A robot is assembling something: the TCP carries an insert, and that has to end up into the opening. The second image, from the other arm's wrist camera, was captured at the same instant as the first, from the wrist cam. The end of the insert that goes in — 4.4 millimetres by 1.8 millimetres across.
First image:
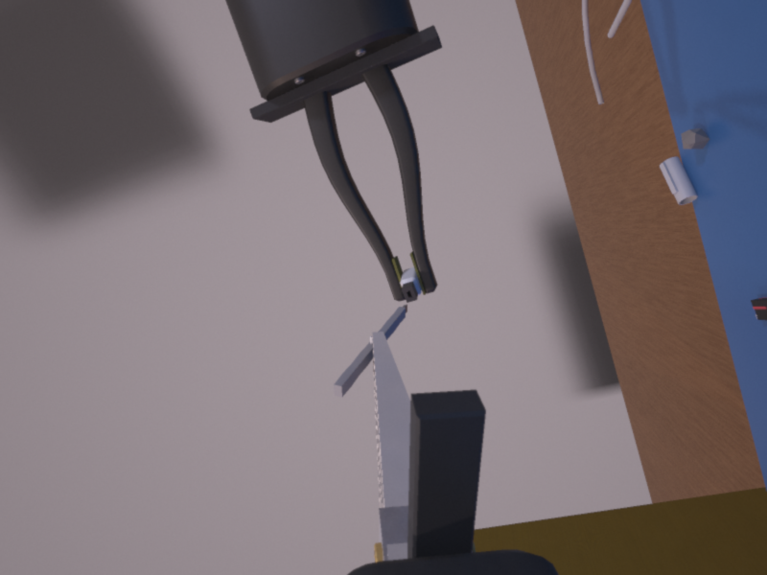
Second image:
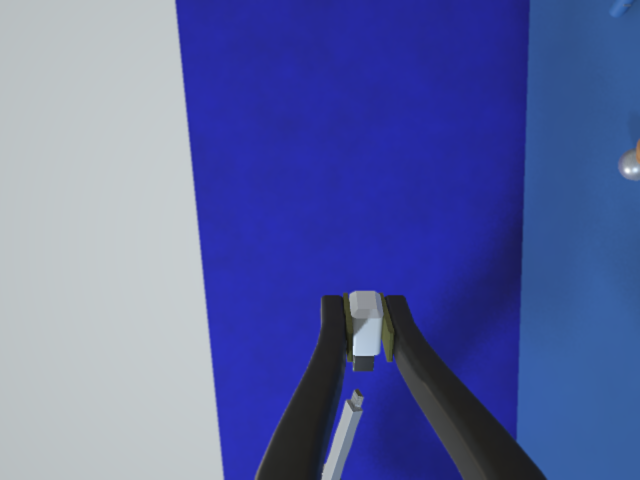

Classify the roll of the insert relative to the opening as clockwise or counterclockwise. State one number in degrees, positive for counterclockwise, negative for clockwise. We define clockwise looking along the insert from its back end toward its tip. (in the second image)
-21

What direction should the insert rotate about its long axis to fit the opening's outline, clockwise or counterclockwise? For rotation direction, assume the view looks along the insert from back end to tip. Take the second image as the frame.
Counterclockwise

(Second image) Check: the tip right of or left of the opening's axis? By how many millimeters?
Left, 0.5 mm

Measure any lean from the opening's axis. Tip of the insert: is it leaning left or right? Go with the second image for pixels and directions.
Right.

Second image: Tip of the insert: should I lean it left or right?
Left.

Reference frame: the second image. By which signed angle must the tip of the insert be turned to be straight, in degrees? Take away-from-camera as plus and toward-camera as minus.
-9°

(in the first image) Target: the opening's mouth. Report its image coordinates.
(409, 294)

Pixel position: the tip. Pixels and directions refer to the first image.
(405, 307)

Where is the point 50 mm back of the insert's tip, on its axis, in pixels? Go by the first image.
(365, 357)

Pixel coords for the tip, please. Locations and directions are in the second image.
(358, 392)

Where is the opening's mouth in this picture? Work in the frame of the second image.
(362, 361)

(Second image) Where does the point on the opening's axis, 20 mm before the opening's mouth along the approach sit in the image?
(359, 405)

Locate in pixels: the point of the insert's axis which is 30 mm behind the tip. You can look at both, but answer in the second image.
(336, 459)

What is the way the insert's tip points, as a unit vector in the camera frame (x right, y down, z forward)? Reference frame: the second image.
[0.22, -0.88, -0.42]

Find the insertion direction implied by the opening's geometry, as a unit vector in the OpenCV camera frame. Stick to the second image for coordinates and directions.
[0.00, -0.84, -0.54]

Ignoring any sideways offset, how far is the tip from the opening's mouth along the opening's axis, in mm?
14.1 mm

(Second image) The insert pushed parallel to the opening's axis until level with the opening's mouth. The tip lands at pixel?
(360, 360)

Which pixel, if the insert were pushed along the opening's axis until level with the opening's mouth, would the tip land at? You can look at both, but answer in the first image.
(408, 294)
